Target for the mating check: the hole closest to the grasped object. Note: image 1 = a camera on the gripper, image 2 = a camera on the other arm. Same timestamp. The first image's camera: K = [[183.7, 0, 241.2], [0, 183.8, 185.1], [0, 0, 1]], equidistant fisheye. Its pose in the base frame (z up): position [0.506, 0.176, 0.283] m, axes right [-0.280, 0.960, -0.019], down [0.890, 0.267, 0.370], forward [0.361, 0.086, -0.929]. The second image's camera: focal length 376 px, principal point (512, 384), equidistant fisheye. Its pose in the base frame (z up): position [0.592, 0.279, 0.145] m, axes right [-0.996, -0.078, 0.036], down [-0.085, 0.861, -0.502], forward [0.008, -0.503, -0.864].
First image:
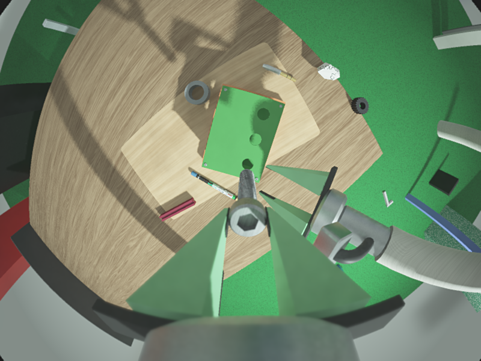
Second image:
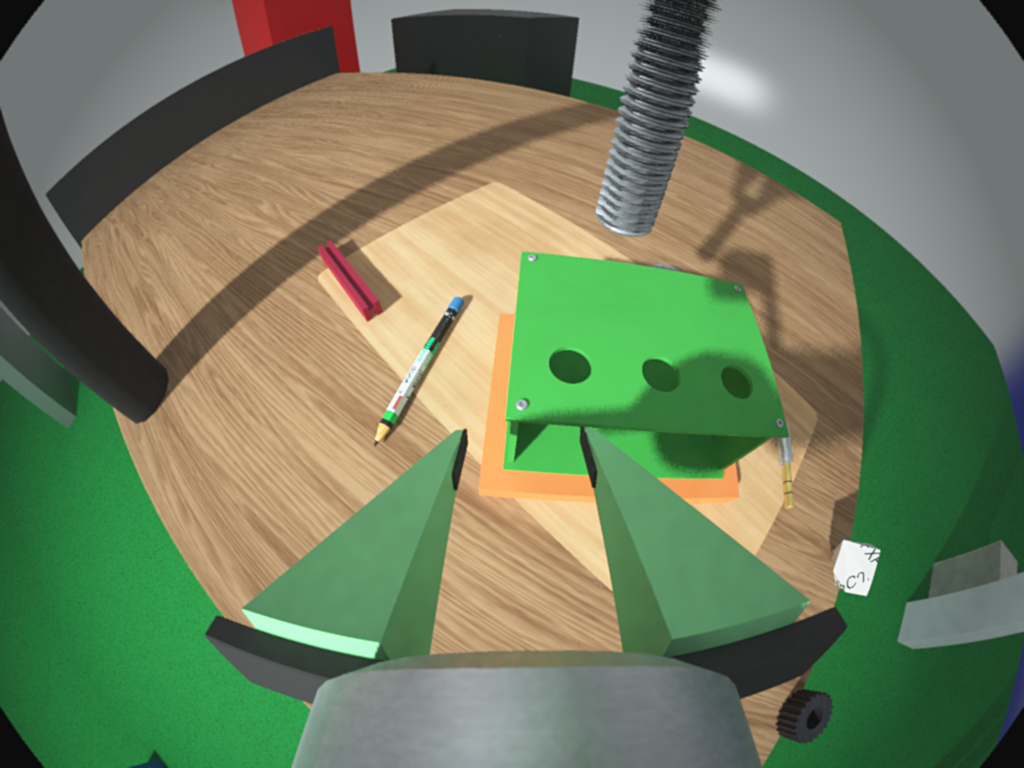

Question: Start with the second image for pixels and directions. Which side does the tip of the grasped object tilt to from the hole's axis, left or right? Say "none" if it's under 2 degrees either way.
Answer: none

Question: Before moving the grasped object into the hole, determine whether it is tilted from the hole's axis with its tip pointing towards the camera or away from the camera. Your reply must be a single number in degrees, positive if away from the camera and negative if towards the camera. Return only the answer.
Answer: 0
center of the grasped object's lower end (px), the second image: (623, 220)
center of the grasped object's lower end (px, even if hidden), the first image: (246, 175)
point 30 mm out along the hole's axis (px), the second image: (585, 313)
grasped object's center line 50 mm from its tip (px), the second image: (673, 34)
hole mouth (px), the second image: (570, 364)
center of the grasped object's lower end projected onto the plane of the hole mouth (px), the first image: (246, 161)
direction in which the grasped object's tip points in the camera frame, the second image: [-0.04, 0.50, 0.86]
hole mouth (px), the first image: (247, 164)
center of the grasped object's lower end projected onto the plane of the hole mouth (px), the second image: (580, 358)

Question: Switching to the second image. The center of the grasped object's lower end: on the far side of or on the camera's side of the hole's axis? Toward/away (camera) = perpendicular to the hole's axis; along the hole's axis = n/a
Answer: far side

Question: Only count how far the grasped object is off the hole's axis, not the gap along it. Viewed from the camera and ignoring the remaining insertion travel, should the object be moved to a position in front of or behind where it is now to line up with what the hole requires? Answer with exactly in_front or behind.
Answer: in_front
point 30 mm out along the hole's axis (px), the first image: (248, 170)
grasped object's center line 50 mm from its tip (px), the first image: (247, 193)
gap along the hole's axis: 65.1 mm
